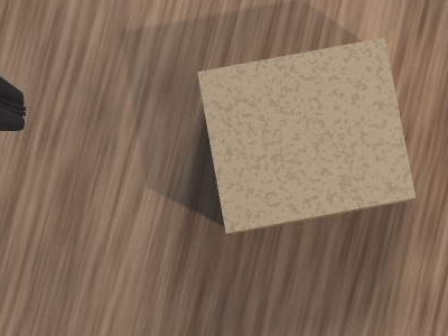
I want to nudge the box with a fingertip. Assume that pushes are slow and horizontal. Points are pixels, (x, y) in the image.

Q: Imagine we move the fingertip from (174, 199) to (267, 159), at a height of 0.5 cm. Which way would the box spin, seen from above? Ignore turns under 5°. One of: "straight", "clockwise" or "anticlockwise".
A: straight

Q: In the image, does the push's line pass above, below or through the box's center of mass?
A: Through it
